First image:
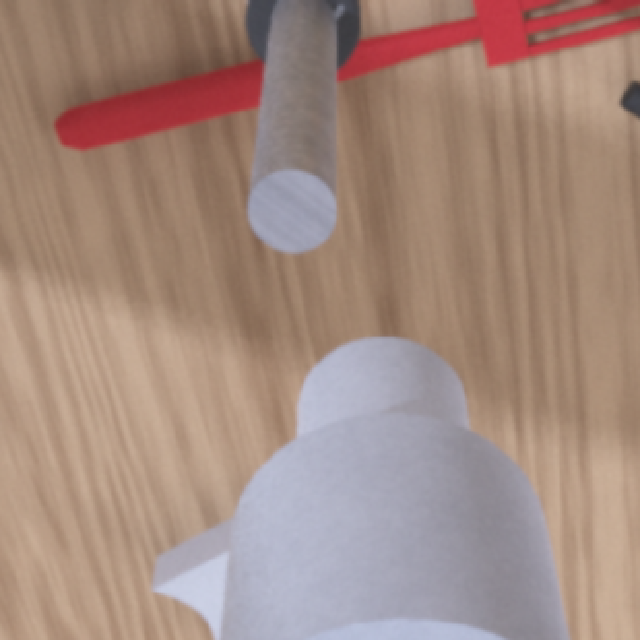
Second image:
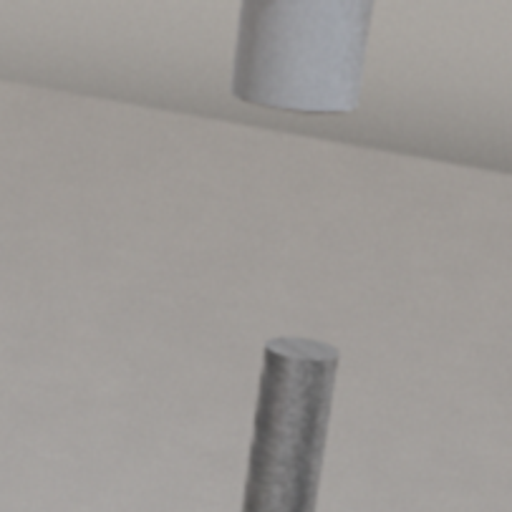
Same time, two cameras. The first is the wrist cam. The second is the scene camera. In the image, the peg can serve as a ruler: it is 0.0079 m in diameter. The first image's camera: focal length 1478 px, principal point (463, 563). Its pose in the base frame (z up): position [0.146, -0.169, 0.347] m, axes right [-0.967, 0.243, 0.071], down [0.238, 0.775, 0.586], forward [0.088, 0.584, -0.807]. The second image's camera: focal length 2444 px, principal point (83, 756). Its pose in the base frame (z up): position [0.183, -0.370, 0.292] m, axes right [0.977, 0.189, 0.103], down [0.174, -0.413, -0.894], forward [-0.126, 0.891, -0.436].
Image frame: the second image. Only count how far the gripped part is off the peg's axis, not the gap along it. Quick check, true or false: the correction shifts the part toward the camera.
True
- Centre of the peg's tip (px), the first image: (292, 211)
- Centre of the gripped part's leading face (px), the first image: (382, 411)
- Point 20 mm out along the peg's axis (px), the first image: (286, 312)
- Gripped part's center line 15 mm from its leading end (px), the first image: (388, 516)
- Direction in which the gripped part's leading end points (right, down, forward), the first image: [-0.07, -0.59, 0.81]
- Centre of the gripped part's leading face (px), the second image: (293, 99)
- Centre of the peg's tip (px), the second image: (302, 348)
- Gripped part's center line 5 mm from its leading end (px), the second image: (300, 50)
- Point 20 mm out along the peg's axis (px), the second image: (330, 157)
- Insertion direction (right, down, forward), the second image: [-0.10, 0.89, 0.44]
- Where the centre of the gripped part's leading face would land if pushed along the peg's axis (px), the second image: (263, 319)
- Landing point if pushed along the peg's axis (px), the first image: (375, 283)

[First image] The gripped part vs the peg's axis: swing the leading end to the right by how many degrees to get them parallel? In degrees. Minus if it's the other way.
0

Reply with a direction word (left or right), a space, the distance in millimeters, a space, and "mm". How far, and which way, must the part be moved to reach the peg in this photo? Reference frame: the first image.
left 7.6 mm
